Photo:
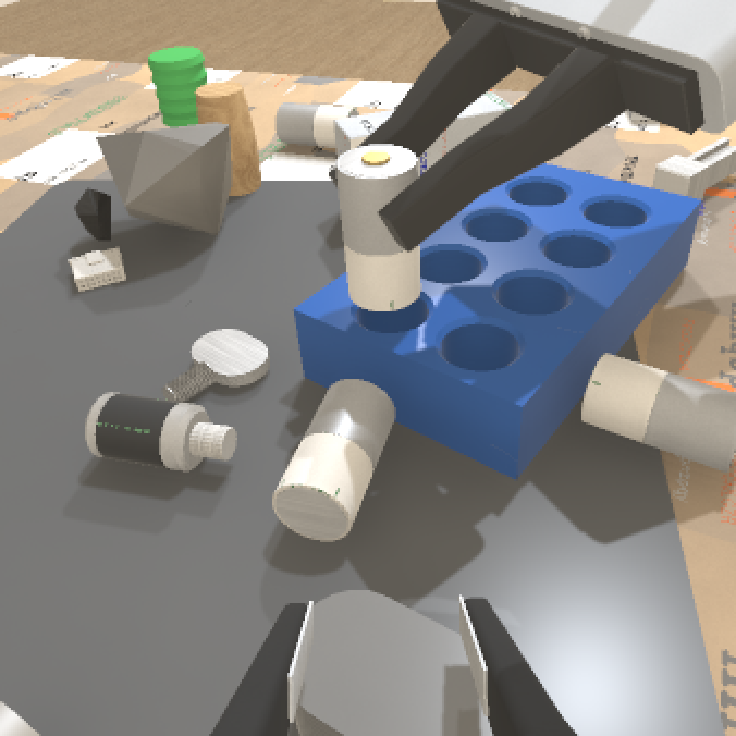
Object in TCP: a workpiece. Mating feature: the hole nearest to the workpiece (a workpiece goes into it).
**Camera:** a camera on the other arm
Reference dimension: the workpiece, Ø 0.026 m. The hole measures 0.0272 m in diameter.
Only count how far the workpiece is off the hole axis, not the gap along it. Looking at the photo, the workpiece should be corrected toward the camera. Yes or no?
No
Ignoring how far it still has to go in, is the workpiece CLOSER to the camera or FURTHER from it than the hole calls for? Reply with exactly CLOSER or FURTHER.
CLOSER
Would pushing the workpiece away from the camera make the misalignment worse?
No
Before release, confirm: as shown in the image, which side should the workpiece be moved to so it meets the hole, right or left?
Right
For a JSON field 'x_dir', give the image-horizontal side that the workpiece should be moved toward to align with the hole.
right
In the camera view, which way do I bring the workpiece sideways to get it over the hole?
To the right
